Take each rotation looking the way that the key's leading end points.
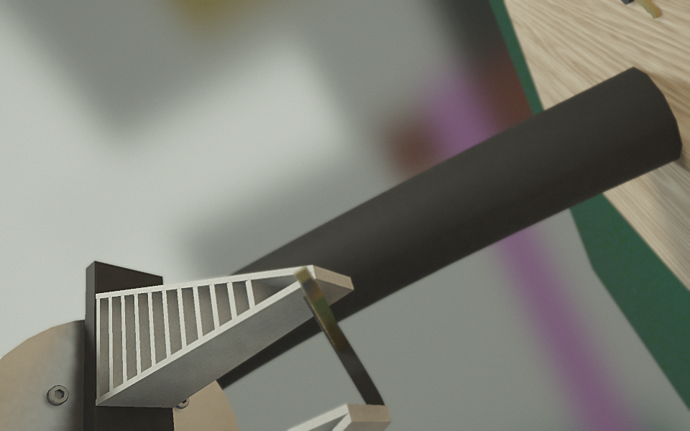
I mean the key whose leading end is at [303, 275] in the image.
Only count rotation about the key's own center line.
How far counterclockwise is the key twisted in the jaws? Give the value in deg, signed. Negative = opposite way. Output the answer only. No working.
-16

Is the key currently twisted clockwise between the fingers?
Yes
